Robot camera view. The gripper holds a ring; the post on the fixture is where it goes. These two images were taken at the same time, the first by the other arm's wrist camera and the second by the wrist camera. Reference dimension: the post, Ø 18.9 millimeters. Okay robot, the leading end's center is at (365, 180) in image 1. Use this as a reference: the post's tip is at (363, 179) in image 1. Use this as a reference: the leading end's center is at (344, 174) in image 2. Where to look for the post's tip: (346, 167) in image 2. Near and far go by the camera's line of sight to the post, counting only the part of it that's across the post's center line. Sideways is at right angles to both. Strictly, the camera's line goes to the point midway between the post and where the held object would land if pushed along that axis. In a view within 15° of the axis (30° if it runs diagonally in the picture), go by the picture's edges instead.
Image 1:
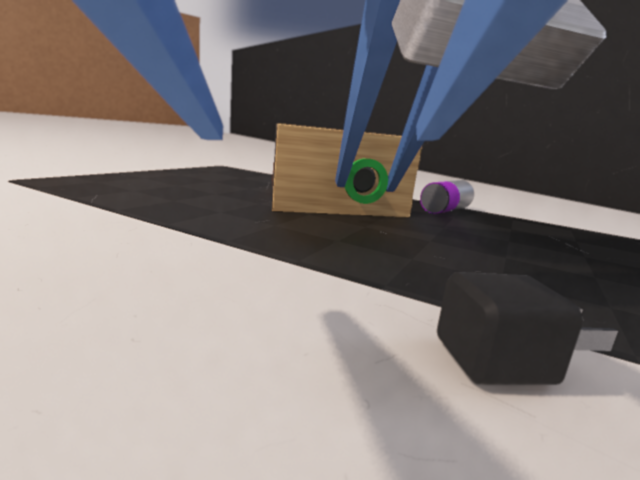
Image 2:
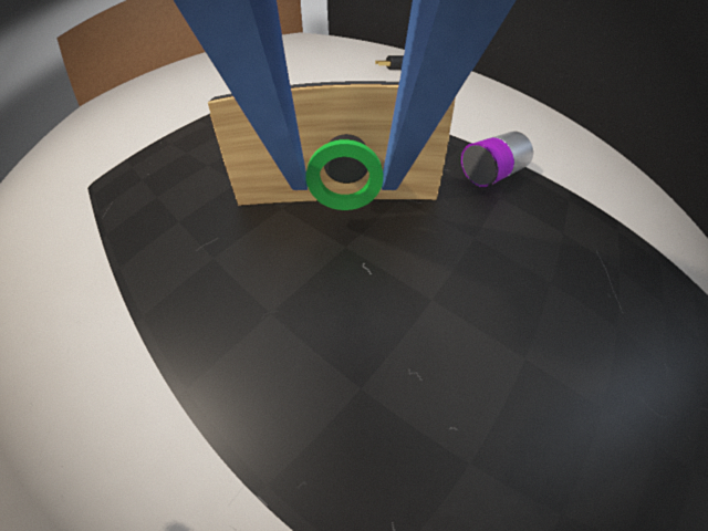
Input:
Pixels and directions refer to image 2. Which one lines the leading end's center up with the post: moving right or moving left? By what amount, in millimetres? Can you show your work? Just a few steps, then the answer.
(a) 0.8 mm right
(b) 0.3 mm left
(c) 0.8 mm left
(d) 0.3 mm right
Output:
Leading end at (344, 174), post at (346, 167)
Gap along the axis ≈ 5.0 mm
Pushed straight on, it lands at (344, 167)
Its miss has a component of 1.9 px left
Scale that way ≈ 2.47 px/mm
Offset = 1.9 / 2.47 = 0.8 mm
So: a
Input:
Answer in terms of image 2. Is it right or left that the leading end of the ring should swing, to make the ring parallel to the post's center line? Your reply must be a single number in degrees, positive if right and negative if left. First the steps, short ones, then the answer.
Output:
Leading end at (344, 174)
10 mm back along its center line: (344, 187)
If it were straight, that would be at (344, 188)
The difference has a component of 0.3 px left
At about 2.74 px/mm, that's 0.3 / 2.74 = 0.1 mm
Its tail end leans asin(0.1 / 10) = 1° that way, so its leading end points right
So: -1
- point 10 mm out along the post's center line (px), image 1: (368, 182)
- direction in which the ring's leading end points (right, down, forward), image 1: [-0.22, -0.25, 0.94]
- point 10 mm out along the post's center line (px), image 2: (346, 180)
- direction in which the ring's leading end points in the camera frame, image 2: [0.01, -0.73, 0.68]
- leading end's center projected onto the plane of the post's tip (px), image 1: (362, 179)
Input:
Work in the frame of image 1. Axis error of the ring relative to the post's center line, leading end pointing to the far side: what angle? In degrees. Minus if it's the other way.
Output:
2
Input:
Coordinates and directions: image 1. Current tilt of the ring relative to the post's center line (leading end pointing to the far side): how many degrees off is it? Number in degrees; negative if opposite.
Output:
2
